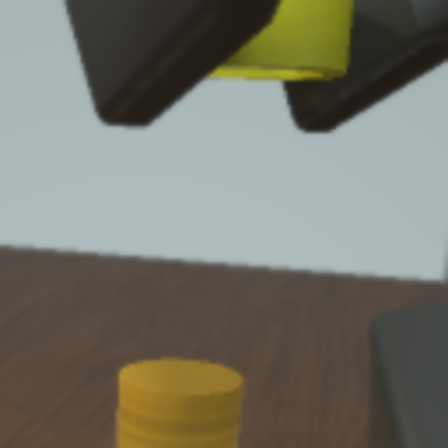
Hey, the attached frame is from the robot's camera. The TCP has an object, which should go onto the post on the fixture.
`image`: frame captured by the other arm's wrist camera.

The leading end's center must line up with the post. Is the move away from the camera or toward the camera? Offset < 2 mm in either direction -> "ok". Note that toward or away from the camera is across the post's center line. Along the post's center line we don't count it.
ok
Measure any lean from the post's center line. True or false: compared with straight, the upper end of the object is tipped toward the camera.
False
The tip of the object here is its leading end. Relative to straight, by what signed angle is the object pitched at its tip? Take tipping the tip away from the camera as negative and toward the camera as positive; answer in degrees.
+3°
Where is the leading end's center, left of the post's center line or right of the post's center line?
Right
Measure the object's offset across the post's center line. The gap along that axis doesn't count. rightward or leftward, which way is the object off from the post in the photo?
rightward
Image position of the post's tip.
[181, 376]
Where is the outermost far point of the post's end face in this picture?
[183, 359]
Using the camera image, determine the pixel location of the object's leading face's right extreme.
[345, 75]
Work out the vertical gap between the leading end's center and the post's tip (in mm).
45 mm
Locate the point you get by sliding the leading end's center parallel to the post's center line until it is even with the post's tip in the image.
[219, 379]
